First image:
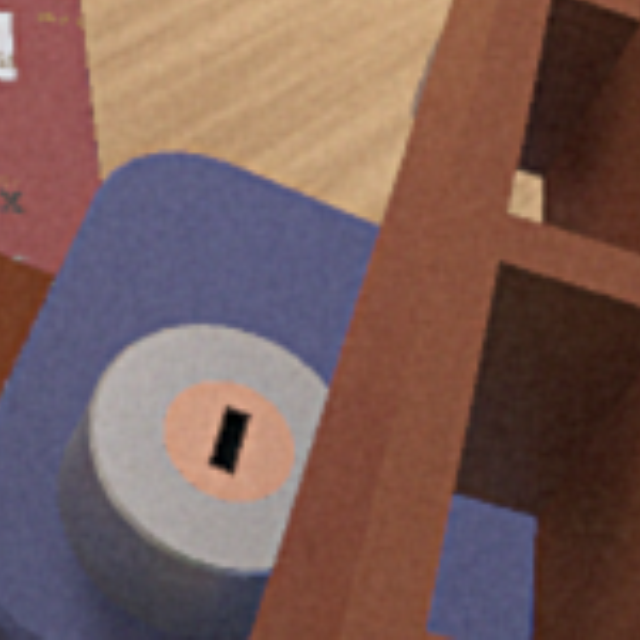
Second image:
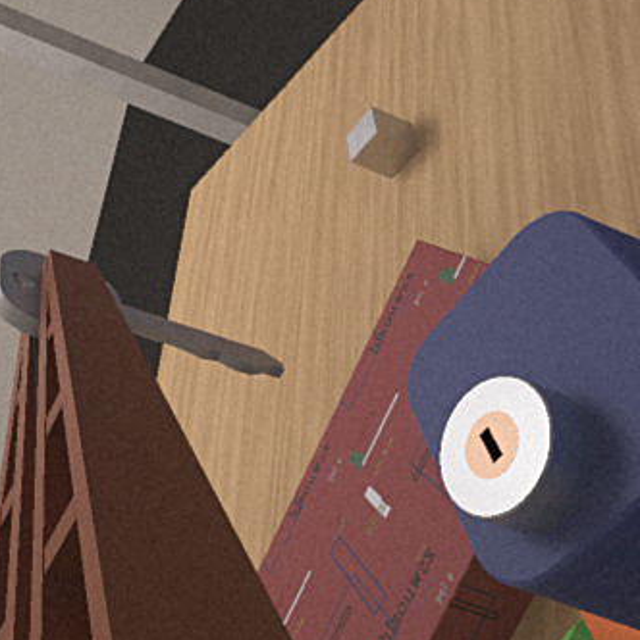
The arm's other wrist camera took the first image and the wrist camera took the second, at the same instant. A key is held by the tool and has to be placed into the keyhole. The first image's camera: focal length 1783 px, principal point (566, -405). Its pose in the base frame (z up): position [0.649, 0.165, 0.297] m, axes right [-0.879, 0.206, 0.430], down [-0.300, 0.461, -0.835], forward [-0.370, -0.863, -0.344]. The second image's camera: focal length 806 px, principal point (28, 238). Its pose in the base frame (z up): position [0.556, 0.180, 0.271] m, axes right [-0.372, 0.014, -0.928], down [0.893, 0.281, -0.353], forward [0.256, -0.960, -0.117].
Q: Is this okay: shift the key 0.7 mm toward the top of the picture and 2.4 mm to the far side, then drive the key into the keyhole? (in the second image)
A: No. Swing the key's back end 2° toward the top of the picture and 3° to the far side, pivoting on its leading end. Turn it 6° clockwise, as seen from its back end. Then make that move, and slide it straight in.
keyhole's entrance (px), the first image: (229, 439)
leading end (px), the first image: (423, 112)
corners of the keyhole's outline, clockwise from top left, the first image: (225, 404), (251, 414), (233, 476), (207, 465)
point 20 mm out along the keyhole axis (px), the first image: (315, 281)
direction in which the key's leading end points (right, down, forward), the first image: [-0.42, 0.81, 0.41]
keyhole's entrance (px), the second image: (490, 444)
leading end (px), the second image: (280, 370)
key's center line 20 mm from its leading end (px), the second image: (171, 335)
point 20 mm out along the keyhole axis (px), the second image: (390, 407)
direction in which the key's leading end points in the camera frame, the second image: [0.93, 0.31, 0.18]
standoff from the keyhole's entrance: 42.0 mm
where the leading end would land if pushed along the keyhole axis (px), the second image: (499, 452)
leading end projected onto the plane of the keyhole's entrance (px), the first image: (230, 464)
